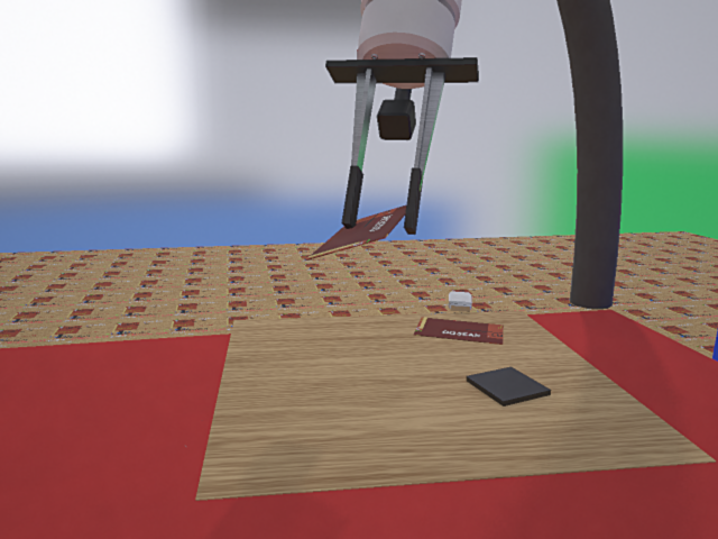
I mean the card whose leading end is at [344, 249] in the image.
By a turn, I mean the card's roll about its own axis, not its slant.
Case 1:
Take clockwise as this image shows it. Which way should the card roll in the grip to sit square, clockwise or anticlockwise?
clockwise
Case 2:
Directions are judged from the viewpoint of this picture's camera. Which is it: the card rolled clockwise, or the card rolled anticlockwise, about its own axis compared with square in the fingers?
anticlockwise
